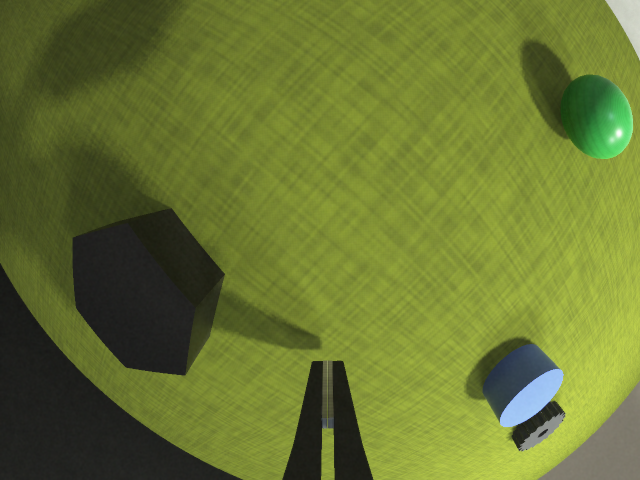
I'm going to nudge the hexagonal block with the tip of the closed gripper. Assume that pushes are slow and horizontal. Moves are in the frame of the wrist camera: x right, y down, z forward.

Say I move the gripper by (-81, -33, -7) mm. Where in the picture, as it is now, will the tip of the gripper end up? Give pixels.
(156, 294)

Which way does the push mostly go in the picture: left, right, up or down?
left

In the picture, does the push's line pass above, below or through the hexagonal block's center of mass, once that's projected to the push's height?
Through it

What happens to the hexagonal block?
It slides along with almost no turn.

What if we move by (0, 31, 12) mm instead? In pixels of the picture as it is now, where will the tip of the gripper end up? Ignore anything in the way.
(326, 403)

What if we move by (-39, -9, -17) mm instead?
(233, 360)

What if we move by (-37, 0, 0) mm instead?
(249, 362)
